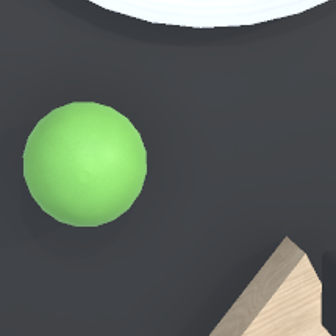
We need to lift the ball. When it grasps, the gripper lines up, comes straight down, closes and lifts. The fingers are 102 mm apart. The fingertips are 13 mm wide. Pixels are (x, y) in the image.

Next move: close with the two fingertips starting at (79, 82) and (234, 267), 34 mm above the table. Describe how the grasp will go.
A finger catches its edge, and pushes it aside.
